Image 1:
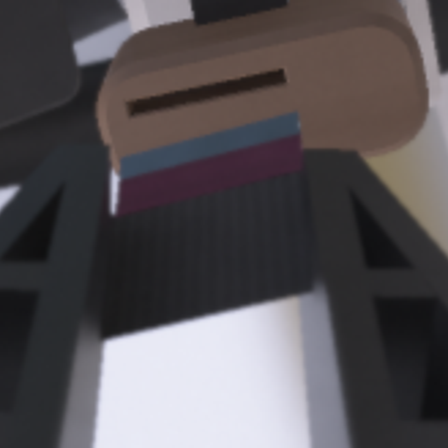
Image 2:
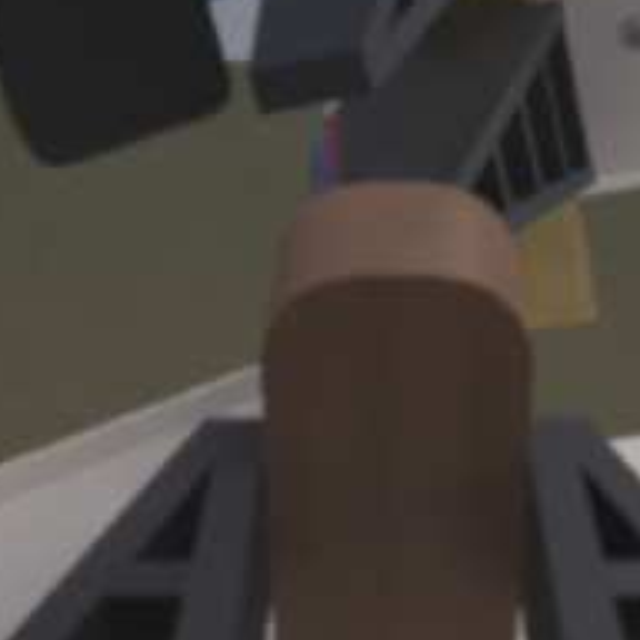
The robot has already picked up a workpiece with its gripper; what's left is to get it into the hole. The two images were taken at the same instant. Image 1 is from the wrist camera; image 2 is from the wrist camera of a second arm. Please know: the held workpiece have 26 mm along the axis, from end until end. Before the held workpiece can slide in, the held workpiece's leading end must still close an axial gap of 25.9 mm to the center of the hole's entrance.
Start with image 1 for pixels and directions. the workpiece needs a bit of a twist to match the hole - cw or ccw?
cw
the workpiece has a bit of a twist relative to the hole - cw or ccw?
ccw
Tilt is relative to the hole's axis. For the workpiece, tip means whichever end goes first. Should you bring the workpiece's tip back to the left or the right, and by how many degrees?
The right, 4°
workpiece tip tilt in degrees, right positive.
-4
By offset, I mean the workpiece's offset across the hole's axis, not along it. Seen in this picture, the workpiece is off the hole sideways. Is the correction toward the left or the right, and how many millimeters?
Toward the left, 0.9 mm
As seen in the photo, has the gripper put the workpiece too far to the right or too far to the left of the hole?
It has put it too far to the right.
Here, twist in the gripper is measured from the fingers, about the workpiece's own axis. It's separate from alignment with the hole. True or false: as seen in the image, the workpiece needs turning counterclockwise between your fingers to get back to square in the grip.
False
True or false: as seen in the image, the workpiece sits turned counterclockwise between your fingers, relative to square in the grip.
True
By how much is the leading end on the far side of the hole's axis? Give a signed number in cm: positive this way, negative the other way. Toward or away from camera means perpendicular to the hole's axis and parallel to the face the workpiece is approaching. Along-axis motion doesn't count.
-0.44
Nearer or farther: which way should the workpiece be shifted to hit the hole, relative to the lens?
Farther
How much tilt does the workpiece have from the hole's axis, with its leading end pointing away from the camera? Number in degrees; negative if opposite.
-10
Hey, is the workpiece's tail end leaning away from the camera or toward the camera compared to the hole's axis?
away
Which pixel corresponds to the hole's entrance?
(206, 92)
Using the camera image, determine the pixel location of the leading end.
(208, 136)
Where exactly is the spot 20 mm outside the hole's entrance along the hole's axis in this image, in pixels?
(197, 155)
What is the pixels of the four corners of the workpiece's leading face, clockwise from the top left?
(124, 156), (294, 111), (295, 115), (125, 159)
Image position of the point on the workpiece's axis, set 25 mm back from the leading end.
(208, 304)
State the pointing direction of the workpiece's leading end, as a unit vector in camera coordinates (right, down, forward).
[0.02, -0.52, 0.85]
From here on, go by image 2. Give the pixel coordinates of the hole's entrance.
(347, 346)
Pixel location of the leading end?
(311, 233)
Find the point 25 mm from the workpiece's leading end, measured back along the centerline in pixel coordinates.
(365, 136)
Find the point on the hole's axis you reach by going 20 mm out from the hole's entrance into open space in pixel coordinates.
(352, 236)
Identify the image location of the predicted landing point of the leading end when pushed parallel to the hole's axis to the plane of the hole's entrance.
(296, 374)
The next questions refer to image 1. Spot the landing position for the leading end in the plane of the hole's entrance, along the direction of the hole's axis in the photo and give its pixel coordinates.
(218, 57)
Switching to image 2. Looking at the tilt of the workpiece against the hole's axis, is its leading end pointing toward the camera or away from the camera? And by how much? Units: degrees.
away, 1°
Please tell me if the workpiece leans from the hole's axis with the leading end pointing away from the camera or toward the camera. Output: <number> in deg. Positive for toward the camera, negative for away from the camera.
-1
